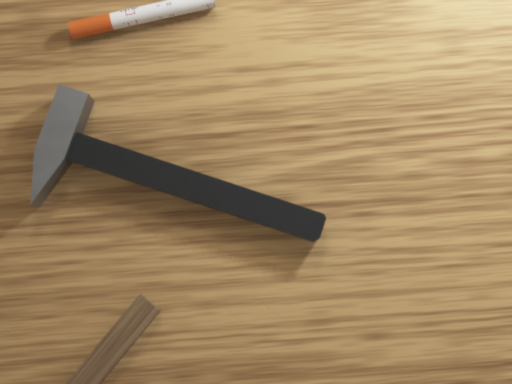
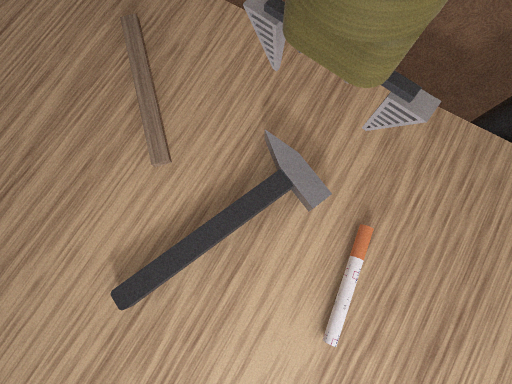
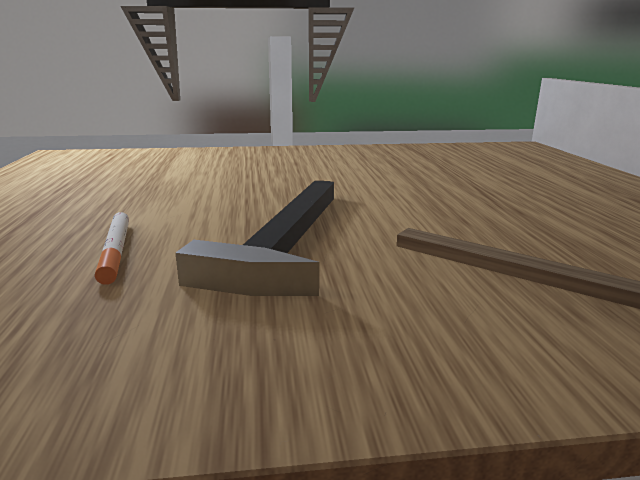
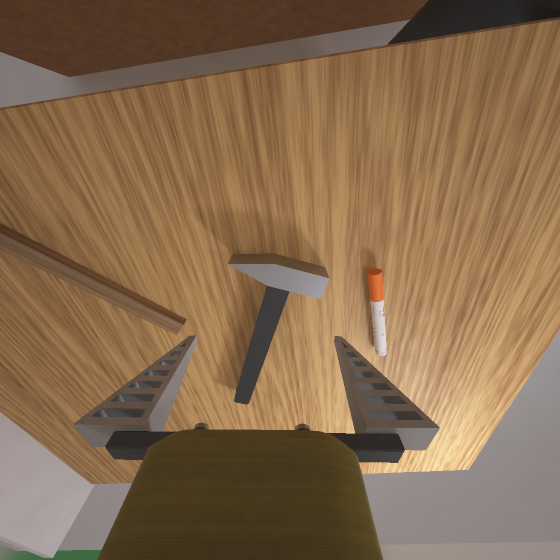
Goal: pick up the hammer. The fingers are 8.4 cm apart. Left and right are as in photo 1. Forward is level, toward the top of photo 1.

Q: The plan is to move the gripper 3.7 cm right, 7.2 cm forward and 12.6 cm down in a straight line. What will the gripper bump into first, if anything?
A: The hammer
